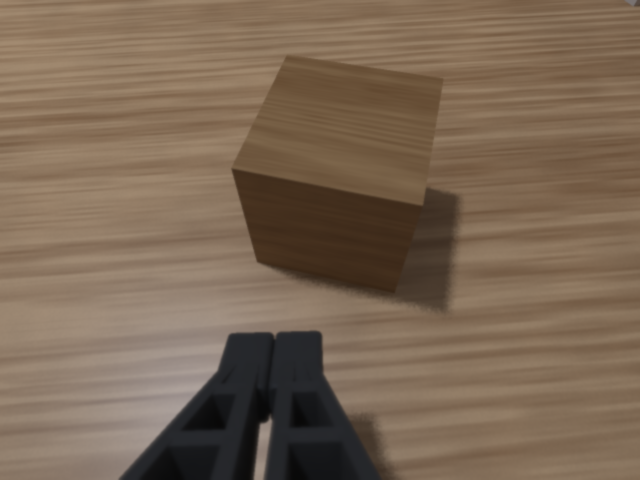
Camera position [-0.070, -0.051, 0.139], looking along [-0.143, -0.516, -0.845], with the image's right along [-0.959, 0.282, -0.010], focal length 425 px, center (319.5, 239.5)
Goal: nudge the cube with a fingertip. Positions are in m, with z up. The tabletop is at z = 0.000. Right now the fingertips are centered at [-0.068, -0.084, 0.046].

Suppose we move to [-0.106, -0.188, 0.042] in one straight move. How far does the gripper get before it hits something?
About 0.039 m
